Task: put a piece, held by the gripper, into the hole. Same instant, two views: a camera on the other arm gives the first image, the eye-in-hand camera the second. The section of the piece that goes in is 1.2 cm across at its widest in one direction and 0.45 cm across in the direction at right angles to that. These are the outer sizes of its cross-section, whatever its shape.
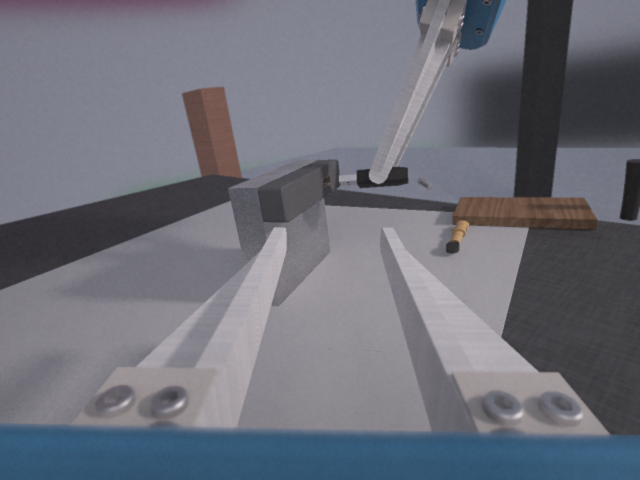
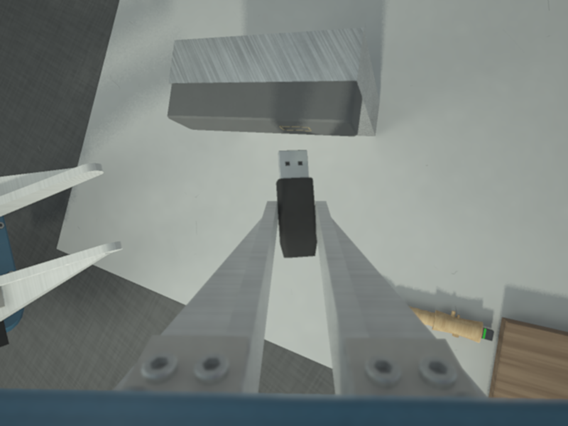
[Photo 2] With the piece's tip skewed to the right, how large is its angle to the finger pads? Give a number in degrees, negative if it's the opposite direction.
-4
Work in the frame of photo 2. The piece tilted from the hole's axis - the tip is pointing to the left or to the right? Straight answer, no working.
left
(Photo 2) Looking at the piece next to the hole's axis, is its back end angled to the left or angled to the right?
right
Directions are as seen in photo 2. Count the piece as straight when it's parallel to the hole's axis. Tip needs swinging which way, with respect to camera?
Toward the camera.
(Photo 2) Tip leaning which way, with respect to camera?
Away from the camera.
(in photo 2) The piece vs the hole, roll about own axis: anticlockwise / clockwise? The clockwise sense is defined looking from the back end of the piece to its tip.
clockwise
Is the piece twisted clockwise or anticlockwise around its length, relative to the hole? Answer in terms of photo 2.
clockwise
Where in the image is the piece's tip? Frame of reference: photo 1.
x=340, y=180
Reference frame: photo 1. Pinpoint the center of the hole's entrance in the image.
x=326, y=181
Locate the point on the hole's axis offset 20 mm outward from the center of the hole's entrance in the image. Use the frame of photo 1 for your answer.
x=354, y=180
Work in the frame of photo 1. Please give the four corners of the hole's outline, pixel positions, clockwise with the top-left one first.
x=322, y=179, x=329, y=175, x=330, y=182, x=323, y=186
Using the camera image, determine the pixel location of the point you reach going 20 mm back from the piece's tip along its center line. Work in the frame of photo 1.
x=370, y=178
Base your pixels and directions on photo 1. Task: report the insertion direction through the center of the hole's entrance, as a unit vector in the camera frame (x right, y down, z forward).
[-0.91, -0.04, 0.42]
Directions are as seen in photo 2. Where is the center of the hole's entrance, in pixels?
x=295, y=128
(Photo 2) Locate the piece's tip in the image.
x=292, y=151
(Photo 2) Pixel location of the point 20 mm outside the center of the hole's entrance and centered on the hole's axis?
x=289, y=175
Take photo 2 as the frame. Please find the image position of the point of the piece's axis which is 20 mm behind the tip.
x=295, y=198
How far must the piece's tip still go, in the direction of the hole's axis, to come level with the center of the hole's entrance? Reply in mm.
9.8 mm
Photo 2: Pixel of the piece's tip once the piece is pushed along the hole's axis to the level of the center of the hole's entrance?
x=295, y=128
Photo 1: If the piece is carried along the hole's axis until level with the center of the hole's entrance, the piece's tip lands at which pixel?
x=326, y=181
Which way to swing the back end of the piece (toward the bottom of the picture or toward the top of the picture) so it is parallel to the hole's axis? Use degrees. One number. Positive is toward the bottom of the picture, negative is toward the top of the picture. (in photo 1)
3
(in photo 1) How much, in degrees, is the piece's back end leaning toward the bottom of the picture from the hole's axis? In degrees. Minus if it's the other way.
-3
